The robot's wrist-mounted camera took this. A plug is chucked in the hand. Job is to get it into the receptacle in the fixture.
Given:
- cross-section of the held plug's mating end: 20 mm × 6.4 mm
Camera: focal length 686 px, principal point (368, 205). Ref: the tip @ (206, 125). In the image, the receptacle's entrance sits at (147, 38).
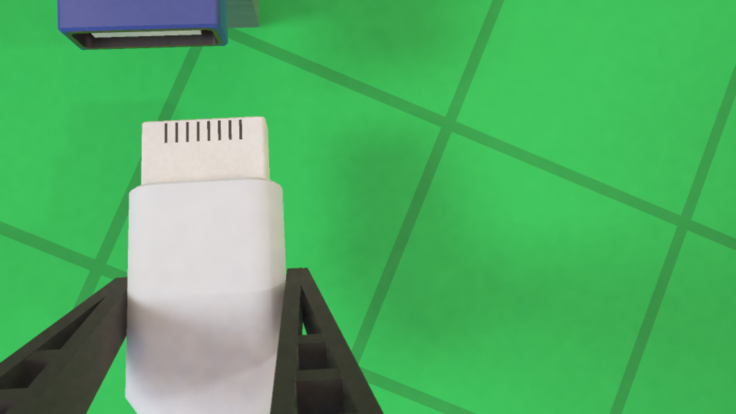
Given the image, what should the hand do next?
Swing the plug's rear end 11.1° farther from the camera, pivoting on its tip. Shift the plug 8.8 mm left and 9.8 mm closer to the camera. Then slide it straight in.

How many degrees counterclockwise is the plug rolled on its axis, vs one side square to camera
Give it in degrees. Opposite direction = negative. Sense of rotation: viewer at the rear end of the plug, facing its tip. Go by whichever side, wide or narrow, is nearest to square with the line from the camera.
9.4
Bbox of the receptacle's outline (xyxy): [69, 29, 219, 48]
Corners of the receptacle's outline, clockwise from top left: (69, 33), (211, 29), (219, 44), (85, 48)
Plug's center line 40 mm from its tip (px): (209, 369)
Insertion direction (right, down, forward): [-0.05, -1.00, 0.07]
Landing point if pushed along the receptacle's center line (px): (204, 59)
